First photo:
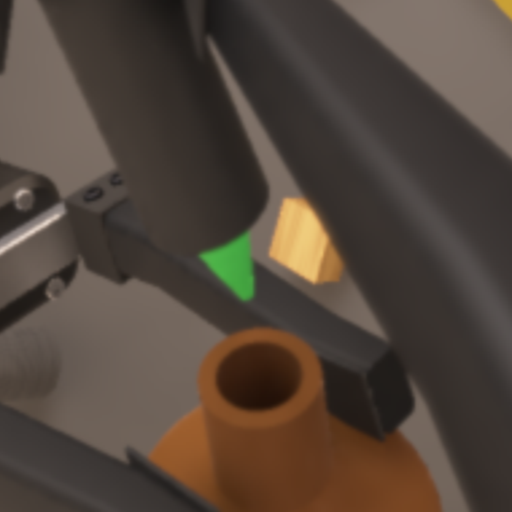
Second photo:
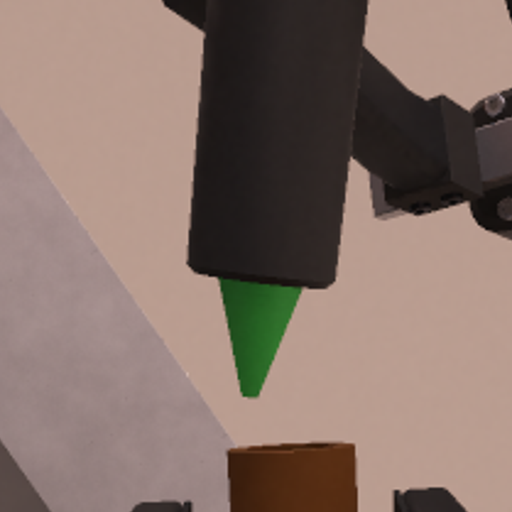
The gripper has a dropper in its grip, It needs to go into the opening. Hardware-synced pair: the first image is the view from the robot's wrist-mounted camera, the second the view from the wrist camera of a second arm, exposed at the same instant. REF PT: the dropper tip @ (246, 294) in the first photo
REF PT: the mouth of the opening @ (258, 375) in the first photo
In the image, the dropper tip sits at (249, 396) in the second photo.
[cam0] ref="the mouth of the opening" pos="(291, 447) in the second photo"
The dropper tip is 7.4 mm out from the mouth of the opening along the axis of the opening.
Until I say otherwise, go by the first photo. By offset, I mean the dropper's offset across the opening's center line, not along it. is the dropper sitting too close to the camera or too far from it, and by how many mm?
too far from the camera, 8 mm
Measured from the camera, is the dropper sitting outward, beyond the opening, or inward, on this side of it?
Outward
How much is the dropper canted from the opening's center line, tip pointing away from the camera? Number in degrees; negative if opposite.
-2
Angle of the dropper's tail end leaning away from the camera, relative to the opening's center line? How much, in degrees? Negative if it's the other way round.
+2
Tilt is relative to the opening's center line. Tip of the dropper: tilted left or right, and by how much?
Right by 13°
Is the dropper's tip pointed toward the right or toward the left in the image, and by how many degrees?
Toward the right, 13°
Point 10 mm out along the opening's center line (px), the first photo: (250, 320)
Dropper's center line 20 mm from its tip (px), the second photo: (264, 242)
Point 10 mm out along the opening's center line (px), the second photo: (288, 376)
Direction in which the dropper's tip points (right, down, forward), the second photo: [-0.12, 0.96, 0.24]
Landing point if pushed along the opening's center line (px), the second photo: (252, 451)
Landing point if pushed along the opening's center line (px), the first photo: (253, 333)
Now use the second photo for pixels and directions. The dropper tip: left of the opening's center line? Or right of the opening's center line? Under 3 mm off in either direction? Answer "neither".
Left
